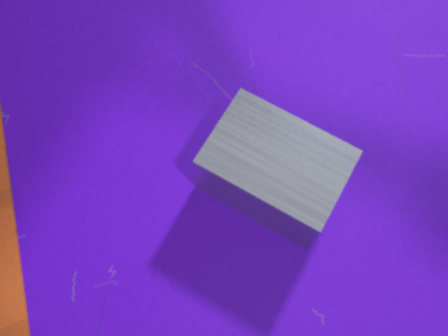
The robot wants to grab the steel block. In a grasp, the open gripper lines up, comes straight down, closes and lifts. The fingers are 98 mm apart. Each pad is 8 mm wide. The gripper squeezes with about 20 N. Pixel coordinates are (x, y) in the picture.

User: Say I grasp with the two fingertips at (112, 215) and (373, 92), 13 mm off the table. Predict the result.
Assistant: It's held firmly, and lifts cleanly.
